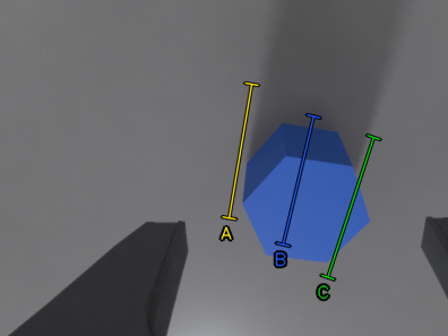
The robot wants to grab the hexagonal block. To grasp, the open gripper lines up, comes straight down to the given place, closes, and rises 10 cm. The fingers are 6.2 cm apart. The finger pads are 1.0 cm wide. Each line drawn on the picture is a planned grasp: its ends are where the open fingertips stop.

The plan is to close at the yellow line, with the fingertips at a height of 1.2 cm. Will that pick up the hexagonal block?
No.
